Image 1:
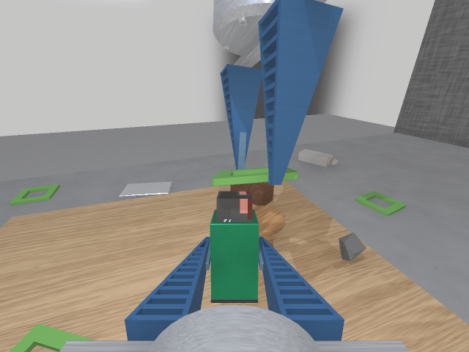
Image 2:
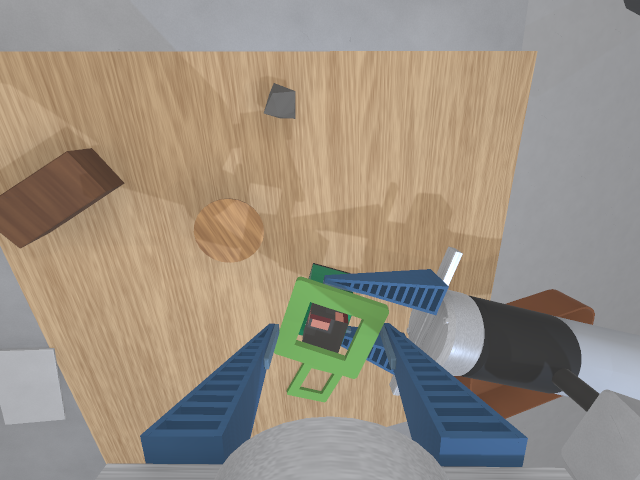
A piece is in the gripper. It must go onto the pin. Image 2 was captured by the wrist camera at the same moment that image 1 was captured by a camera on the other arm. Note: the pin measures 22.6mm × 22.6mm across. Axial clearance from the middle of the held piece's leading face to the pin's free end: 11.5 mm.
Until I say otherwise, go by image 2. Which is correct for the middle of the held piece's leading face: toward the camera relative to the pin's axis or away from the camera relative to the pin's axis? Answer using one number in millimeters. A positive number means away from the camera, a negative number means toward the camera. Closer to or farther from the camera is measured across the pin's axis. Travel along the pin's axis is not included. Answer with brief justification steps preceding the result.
Image 2: leading end at (328, 327), pin at (324, 334)
Image 1: leading end at (253, 177), pin at (234, 194)
Let g be the gap along the axis, d the offset away from image 2's camera, and s the offset to the right in image 2
s ≈ 2.2 mm
In image 2 it looks -3.9 mm out along the axis: 0.57 g + 0.82 d - 0.01 s = -3.9
In image 1 it looks 11.4 mm out along the axis: 0.97 g - 0.06 d - 0.22 s = 11.4
Solving: g = 11.5 mm, d = -12.7 mm
=> -12.7

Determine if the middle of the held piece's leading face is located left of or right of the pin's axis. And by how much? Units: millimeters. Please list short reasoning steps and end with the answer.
Leading end at (328, 327), pin at (324, 334)
Gap along the axis ≈ 11.5 mm
Pushed straight on, it lands at (328, 316)
Its miss has a component of 3.8 px right
Scale that way ≈ 1.71 px/mm
Offset = 3.8 / 1.71 = 2.2 mm
=> right, 2.2 mm

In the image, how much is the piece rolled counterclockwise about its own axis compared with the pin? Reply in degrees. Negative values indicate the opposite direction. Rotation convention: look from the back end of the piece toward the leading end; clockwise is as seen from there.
-3

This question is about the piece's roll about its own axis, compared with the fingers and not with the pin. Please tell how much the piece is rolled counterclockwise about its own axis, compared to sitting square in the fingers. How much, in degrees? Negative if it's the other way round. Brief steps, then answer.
Across its leading end, its midline runs from (285, 313) to (371, 341)
Square in the fingers, that would run from (283, 325) to (375, 329)
So it's rolled about 19° clockwise
=> -19

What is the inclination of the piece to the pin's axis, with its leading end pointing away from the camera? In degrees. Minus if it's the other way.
-4

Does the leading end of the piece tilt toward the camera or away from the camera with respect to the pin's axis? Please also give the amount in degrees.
toward, 4°

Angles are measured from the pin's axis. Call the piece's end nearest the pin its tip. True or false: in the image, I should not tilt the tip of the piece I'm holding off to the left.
False

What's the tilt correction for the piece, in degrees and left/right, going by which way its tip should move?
3° left
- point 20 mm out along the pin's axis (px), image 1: (234, 165)
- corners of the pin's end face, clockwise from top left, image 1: (219, 190), (249, 190), (252, 198), (216, 198)
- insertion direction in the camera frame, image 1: [0.00, 0.99, 0.15]
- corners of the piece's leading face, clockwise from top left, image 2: (297, 275), (389, 305), (355, 374), (273, 347)
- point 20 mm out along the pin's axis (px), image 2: (323, 357)
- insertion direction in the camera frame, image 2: [0.04, -0.28, 0.96]
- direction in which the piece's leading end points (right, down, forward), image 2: [0.09, -0.35, 0.93]
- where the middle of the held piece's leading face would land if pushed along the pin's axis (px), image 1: (253, 194)

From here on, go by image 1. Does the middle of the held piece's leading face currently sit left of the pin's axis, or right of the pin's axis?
right

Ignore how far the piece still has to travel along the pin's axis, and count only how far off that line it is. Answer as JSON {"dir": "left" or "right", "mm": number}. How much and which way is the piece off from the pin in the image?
{"dir": "right", "mm": 12.6}

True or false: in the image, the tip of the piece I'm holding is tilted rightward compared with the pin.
True

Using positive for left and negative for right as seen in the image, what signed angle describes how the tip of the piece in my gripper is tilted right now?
-5°
